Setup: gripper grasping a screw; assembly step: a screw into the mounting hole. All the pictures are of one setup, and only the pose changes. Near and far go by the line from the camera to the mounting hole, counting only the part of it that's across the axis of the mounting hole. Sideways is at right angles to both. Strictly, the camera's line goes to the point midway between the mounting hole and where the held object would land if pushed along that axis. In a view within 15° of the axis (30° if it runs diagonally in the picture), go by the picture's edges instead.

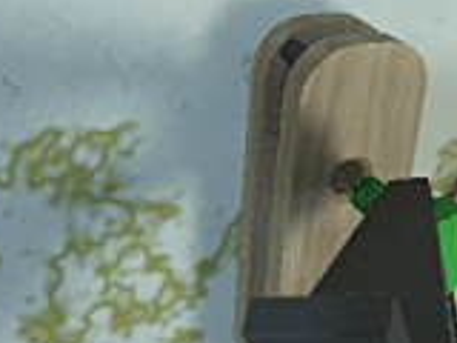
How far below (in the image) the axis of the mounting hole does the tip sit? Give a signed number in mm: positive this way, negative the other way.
0.0

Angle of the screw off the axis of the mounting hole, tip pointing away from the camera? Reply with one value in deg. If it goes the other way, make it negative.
0.0
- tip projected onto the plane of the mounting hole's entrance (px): x=351, y=180

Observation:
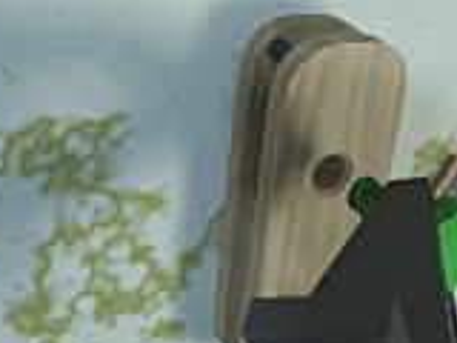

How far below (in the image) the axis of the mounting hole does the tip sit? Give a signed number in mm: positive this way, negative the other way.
-1.0

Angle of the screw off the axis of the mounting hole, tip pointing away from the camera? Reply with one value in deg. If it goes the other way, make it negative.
-1.7
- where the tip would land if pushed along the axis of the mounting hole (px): x=328, y=166

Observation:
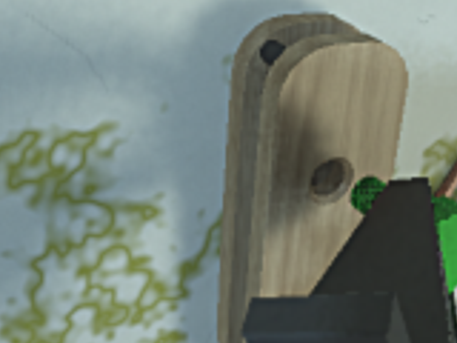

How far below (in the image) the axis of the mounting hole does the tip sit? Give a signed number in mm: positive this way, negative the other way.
-2.8

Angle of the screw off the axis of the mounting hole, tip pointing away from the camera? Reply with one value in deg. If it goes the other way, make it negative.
0.0
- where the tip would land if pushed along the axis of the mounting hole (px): x=347, y=177
